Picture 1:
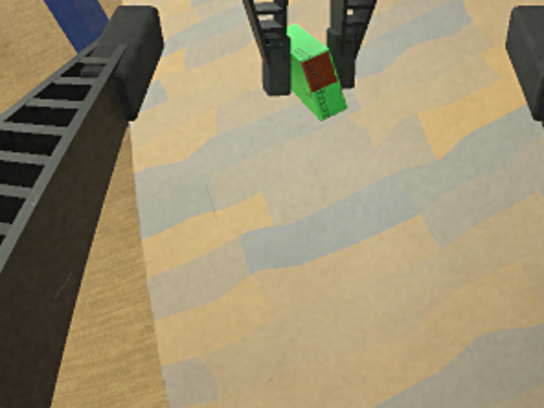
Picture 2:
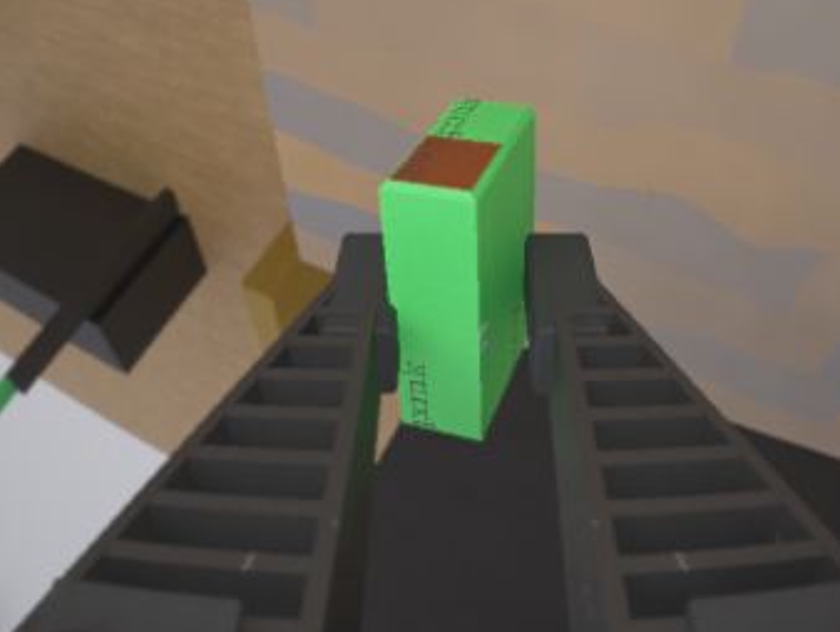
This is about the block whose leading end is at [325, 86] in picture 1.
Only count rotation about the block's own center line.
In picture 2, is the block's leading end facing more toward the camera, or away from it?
away
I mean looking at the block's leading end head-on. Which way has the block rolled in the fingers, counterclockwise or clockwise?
counterclockwise
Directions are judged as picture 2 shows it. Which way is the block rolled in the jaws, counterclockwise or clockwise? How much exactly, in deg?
clockwise, 19°
